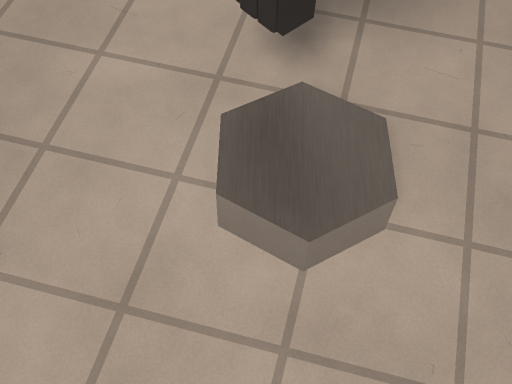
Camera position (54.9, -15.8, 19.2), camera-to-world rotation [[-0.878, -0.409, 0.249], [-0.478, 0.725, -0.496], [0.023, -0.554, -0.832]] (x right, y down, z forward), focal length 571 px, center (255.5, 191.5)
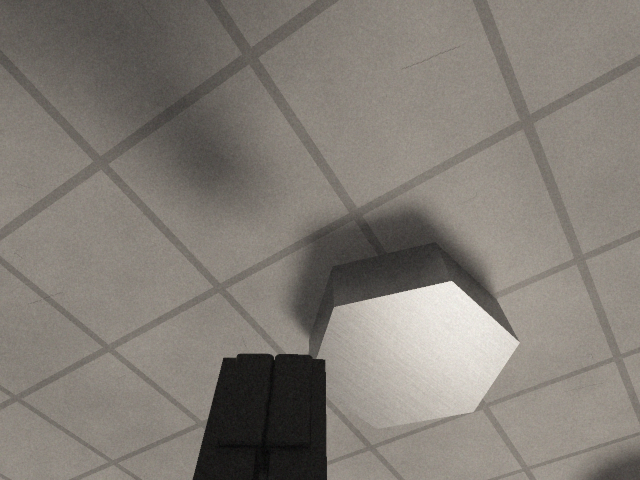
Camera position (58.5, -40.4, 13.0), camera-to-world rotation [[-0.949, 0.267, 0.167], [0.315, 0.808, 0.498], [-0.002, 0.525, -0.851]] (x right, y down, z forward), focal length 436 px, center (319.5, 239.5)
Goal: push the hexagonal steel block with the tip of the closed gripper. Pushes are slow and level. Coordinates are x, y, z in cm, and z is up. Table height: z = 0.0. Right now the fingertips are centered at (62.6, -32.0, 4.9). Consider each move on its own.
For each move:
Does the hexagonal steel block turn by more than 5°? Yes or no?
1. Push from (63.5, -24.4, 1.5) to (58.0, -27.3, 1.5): Yes
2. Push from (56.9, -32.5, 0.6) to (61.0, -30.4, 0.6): Yes
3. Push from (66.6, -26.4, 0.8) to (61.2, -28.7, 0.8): Yes
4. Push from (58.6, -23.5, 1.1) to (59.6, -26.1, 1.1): Yes
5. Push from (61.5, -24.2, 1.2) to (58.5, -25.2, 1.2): Yes
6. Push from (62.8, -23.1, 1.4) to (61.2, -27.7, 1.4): Yes
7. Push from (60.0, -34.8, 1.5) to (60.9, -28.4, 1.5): Yes
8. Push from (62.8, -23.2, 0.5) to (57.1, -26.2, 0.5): Yes
